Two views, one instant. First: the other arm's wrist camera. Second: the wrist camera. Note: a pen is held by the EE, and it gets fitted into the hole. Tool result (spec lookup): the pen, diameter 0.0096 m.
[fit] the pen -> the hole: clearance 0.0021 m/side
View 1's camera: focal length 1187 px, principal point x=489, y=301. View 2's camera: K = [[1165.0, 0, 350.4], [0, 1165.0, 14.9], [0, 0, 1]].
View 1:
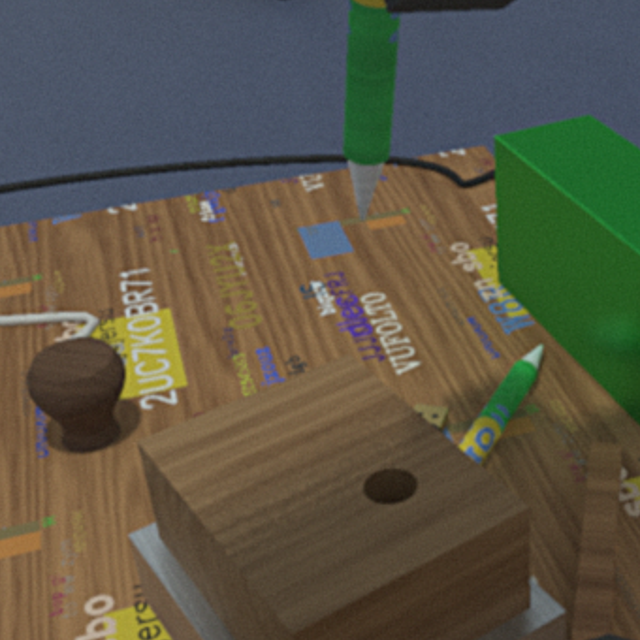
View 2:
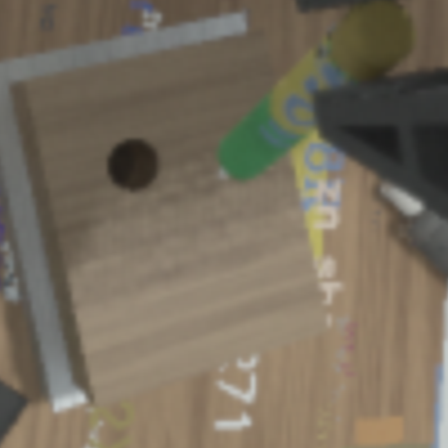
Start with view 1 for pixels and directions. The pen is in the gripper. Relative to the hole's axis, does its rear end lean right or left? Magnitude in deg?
right, 7°

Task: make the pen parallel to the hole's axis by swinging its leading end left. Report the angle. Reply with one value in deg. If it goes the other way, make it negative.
-7

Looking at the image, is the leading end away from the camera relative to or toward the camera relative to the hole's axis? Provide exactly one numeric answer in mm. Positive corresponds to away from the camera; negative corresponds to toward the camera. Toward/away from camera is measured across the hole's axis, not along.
-0.4

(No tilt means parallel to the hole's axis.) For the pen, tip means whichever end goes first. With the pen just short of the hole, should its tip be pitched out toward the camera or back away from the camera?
Out toward the camera
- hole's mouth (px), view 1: x=390, y=486
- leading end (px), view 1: x=362, y=219
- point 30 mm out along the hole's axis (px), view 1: x=381, y=388
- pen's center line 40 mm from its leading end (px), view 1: x=371, y=59
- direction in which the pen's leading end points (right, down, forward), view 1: [-0.12, 0.72, 0.68]
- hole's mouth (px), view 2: x=133, y=164
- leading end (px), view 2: x=220, y=174
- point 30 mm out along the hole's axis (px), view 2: x=161, y=168
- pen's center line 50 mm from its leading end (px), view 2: x=292, y=110
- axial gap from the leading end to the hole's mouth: 75.1 mm
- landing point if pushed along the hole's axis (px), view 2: x=137, y=164
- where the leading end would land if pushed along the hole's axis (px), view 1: x=387, y=487
